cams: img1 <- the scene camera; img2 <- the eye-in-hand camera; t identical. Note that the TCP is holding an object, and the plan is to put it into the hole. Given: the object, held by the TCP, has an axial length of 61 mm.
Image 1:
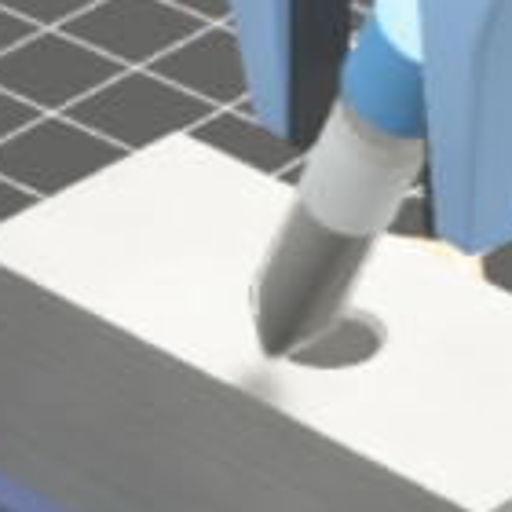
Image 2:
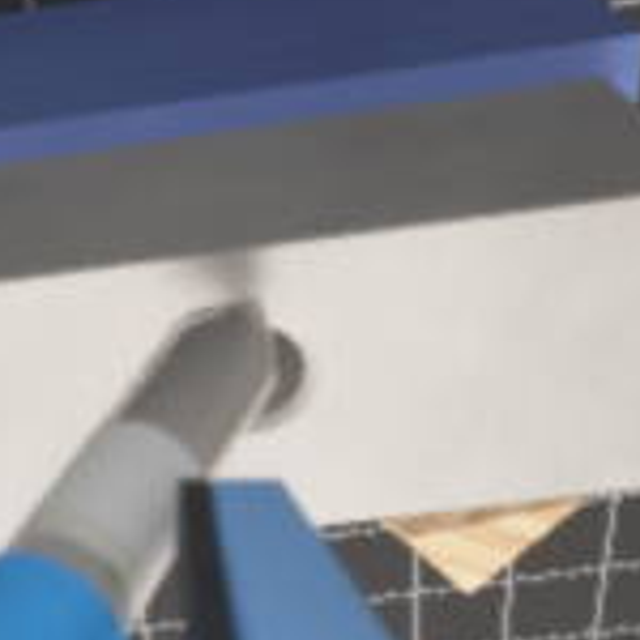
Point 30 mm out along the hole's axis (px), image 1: (329, 110)
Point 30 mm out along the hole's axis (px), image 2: (298, 566)
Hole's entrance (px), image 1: (328, 335)
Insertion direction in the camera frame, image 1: [-0.02, 0.87, 0.50]
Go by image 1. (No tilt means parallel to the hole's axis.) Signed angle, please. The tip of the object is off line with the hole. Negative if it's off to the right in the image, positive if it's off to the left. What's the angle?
17°
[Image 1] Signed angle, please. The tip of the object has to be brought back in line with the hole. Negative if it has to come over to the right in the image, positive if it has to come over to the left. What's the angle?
-17°
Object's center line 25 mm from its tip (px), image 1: (335, 221)
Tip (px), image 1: (270, 352)
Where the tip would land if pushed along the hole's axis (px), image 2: (250, 301)
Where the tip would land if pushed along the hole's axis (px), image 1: (270, 366)
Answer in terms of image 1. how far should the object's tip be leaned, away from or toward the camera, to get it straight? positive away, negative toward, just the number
-20°
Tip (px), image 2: (253, 311)
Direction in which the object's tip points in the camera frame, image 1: [-0.32, 0.62, 0.72]
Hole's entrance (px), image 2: (251, 379)
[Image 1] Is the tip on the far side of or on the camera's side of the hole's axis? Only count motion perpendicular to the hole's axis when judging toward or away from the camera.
Camera's side
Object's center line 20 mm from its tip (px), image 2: (182, 416)
